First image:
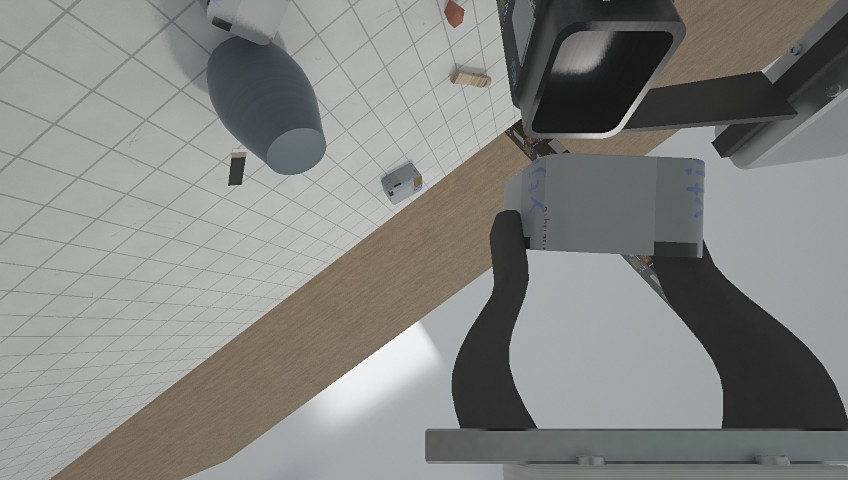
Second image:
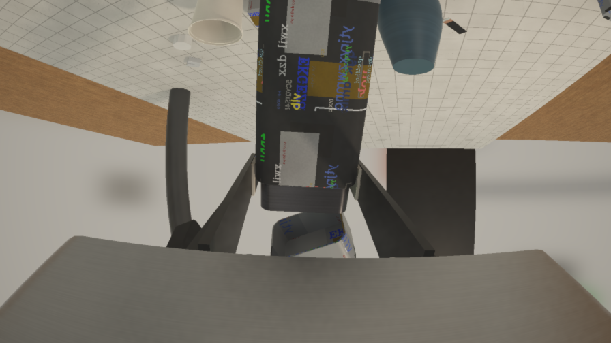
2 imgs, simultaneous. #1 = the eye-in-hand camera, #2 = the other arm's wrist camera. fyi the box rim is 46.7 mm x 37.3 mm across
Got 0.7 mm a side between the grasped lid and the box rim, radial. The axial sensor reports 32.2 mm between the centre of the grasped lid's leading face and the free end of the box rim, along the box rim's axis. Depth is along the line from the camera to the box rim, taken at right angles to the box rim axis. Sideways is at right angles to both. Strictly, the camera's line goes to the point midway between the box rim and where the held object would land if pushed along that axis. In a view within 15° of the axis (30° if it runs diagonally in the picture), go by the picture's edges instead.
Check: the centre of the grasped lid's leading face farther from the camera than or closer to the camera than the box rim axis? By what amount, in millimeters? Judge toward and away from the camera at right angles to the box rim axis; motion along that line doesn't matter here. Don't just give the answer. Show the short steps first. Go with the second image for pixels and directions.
The second image: leading end at (306, 229), box rim at (303, 193)
The first image: leading end at (585, 175), box rim at (593, 90)
Let g be the gap along the axis, d the offset away from the second image's camera, and s the offset to the right in the second image
s ≈ 3.3 mm
In the second image it looks 23.3 mm out along the axis: 0.85 g - 0.52 d + 0.01 s = 23.3
In the first image it looks -8.5 mm across the axis (right is positive): -0.86 d - 0.5 s = -8.5
Solving: g = 32.2 mm, d = 8.0 mm
Answer: Farther, 8.0 mm

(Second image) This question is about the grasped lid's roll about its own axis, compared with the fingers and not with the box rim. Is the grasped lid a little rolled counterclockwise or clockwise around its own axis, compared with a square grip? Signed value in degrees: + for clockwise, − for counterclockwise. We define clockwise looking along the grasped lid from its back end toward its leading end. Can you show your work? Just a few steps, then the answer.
Across its leading end, its midline runs from (271, 240) to (342, 217)
Square in the fingers, that would run from (271, 241) to (342, 217)
So it's rolled about 1° counterclockwise
Answer: -1

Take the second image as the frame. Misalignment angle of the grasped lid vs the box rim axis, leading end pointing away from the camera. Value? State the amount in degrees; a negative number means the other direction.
-5

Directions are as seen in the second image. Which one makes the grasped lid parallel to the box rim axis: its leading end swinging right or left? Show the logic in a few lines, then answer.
Leading end at (306, 229)
20 mm back along its center line: (317, 249)
If it were straight, that would be at (304, 252)
The difference has a component of 12.6 px right
At about 1.45 px/mm, that's 12.6 / 1.45 = 8.7 mm
Its back end leans asin(8.7 / 20) = 26° that way, so its leading end points left
Answer: Right

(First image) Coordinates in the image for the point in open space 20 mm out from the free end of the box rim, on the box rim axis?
(607, 135)

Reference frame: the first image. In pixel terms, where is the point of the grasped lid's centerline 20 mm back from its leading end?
(582, 241)

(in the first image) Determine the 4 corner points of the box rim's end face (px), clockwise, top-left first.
(561, 21), (695, 21), (615, 138), (520, 138)

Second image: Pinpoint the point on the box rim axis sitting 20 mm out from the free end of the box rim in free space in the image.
(301, 221)

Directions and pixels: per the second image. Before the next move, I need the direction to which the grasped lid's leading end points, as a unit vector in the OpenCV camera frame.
[-0.36, -0.80, -0.48]

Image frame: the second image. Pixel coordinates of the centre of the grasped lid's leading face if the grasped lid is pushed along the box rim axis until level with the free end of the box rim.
(309, 187)

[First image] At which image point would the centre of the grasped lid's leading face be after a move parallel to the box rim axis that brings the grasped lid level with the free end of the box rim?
(566, 99)
